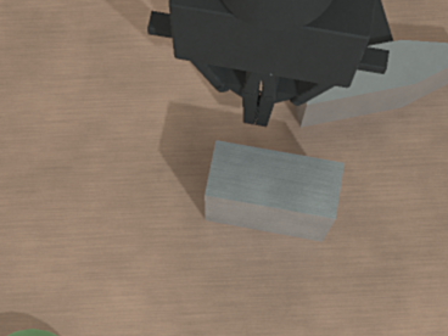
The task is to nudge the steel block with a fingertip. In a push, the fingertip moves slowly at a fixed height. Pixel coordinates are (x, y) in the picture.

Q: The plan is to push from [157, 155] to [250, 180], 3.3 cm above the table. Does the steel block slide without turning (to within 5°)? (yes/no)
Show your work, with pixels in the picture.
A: In the picture, it goes mostly right.
The center of mass is at [271, 193]. Projected to the push's height, it's at [273, 186].
The push's line passes through the center of mass.
Pushing right, through the center of mass, slides it with almost no turn.
Answer: yes
